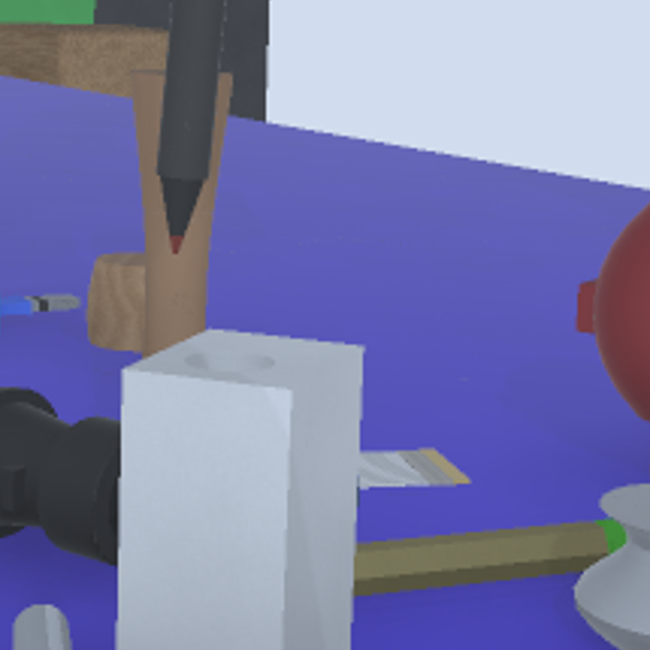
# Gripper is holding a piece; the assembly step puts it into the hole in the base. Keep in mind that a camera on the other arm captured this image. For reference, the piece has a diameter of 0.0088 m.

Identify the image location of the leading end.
[175, 254]

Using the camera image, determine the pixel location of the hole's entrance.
[229, 361]

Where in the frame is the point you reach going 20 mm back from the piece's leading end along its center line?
[186, 134]

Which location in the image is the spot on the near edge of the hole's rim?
[230, 371]

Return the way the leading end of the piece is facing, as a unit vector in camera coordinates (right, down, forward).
[-0.11, 0.98, 0.15]

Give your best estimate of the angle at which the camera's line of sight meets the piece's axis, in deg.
81°

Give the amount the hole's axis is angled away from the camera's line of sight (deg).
77°

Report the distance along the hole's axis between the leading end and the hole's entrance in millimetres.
13.6 mm

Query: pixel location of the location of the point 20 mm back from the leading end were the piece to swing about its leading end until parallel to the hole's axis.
[178, 134]

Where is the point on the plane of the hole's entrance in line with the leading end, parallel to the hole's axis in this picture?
[173, 333]

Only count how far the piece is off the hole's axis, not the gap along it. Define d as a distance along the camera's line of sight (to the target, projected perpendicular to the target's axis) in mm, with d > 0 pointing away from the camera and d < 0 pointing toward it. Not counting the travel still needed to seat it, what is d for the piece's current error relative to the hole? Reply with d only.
19.6

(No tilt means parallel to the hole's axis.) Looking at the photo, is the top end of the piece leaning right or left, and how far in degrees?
Right, 4°

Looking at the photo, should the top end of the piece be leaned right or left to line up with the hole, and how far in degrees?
Left, 4°
